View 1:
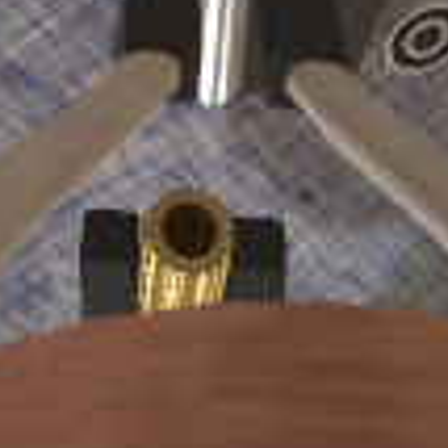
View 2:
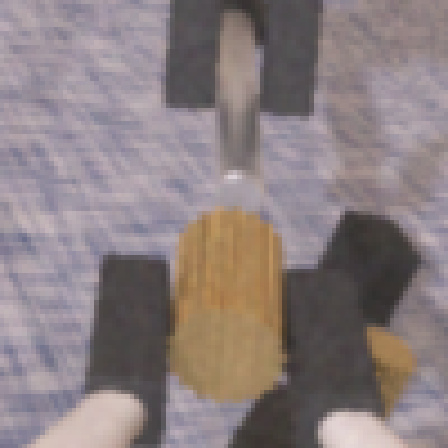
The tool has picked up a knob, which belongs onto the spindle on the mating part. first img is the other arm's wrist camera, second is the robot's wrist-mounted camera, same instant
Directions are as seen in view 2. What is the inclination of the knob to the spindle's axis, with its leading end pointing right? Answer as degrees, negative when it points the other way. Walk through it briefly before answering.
Leading end at (230, 251)
10 mm back along its center line: (228, 302)
If it were straight, that would be at (231, 298)
The difference has a component of 4.1 px left
At about 8.12 px/mm, that's 4.1 / 8.12 = 0.5 mm
Its tail end leans asin(0.5 / 10) = 3° that way, so its leading end points right
So: 3
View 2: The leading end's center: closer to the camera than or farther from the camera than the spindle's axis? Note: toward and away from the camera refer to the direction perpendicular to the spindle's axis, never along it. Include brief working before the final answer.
View 2: leading end at (230, 251), spindle at (239, 198)
View 1: leading end at (189, 229), spindle at (212, 82)
Let g be the gap along the axis, d the offset away from view 2's camera, and s the offset to the right in view 2
s ≈ -1.4 mm
In view 2 it looks 6.7 mm out along the axis: 0.52 g + 0.85 d + 0.01 s = 6.7
In view 1 it looks 21.1 mm out along the axis: 0.65 g - 0.76 d + 0.01 s = 21.1
Solving: g = 24.3 mm, d = -7.0 mm
So: closer
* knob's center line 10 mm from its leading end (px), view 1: (183, 266)
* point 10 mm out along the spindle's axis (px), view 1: (208, 128)
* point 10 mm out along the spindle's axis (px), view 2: (240, 235)
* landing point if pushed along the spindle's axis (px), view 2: (228, 158)
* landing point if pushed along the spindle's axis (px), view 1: (198, 121)
